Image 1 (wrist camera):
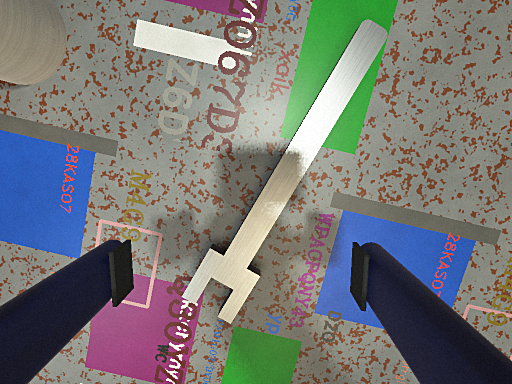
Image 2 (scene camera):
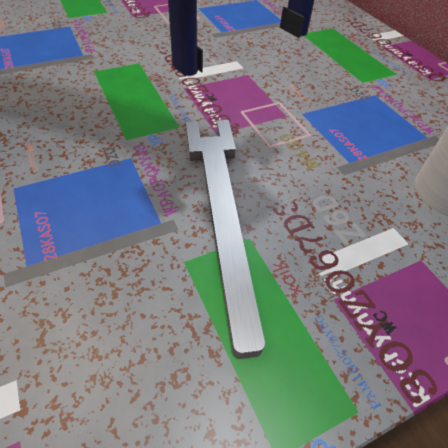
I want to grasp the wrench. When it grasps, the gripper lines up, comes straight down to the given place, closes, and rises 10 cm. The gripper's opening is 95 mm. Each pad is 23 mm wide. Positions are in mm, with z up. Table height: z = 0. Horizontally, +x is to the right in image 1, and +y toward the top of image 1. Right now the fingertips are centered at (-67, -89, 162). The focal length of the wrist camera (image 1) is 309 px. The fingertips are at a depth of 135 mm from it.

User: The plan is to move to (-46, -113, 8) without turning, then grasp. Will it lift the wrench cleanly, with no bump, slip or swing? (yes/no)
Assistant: no

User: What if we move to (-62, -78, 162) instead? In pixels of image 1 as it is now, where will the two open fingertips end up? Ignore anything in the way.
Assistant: (144, 239) and (366, 241)
